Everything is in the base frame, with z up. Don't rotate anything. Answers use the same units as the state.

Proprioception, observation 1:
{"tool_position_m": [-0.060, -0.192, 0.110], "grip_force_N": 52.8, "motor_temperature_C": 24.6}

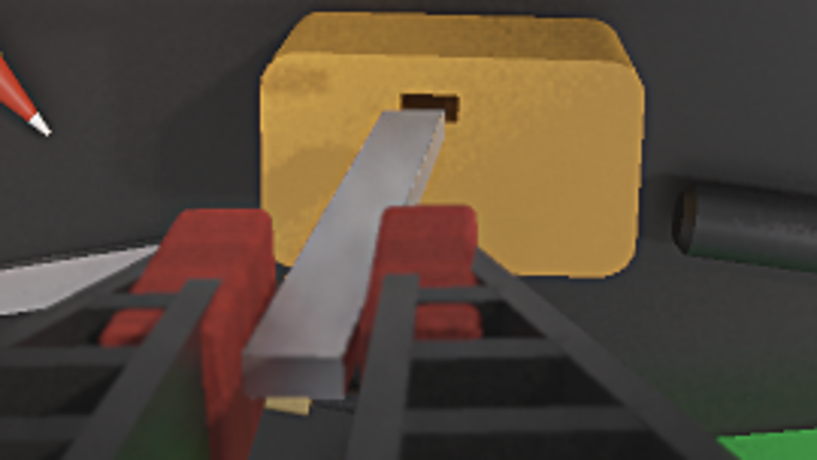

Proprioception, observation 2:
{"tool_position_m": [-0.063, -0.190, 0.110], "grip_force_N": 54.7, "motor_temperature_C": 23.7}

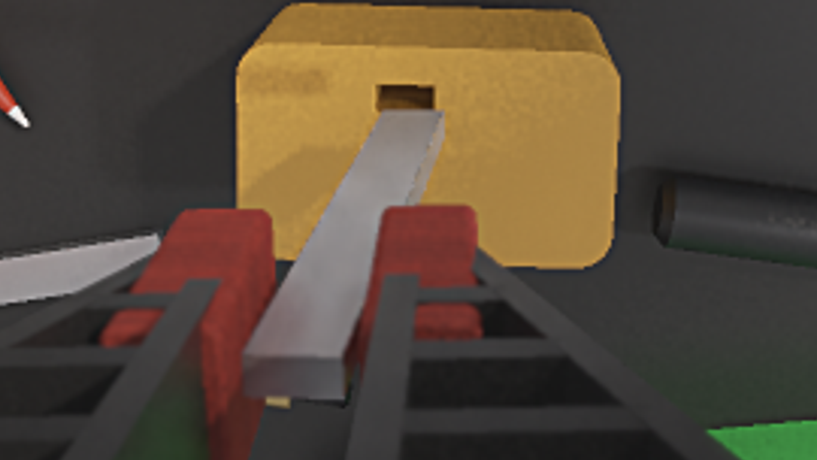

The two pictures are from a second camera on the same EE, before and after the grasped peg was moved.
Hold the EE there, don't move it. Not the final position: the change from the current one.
[0.000, 0.000, 0.000]
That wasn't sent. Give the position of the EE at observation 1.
[-0.060, -0.192, 0.110]
